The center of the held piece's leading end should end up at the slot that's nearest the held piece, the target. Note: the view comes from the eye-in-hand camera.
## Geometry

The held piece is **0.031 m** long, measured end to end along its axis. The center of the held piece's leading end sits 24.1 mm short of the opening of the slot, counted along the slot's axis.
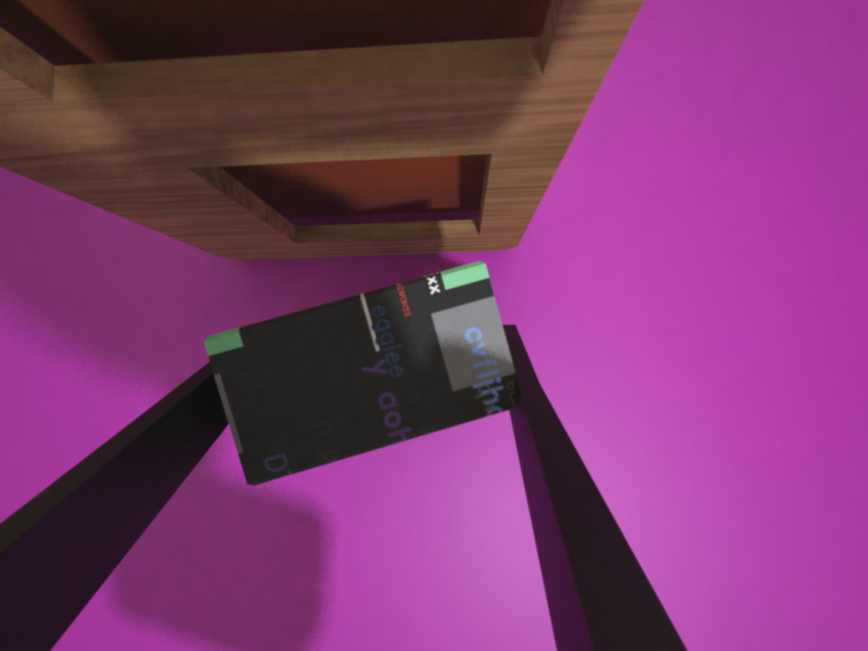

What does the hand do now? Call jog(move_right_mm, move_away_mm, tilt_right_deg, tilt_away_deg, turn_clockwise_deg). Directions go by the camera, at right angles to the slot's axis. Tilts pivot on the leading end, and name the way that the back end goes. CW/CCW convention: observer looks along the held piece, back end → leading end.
jog(2.3, -1.6, -15, -4, -6)
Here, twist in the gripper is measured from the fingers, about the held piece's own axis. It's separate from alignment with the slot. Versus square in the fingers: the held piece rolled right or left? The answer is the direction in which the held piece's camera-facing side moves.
Right
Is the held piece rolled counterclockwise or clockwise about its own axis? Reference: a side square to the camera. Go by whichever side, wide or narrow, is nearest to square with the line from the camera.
Counterclockwise
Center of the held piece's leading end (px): (359, 301)
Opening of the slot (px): (367, 210)
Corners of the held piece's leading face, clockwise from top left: (209, 335), (479, 261), (451, 281), (283, 327)
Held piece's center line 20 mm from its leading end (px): (380, 374)
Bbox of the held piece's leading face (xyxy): [209, 261, 479, 335]
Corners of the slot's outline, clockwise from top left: (186, 168), (491, 153), (479, 236), (295, 243)
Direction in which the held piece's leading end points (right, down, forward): [-0.27, -0.96, -0.04]
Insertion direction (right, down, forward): [-0.02, -1.00, 0.07]
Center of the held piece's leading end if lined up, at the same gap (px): (368, 300)
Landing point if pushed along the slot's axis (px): (358, 211)
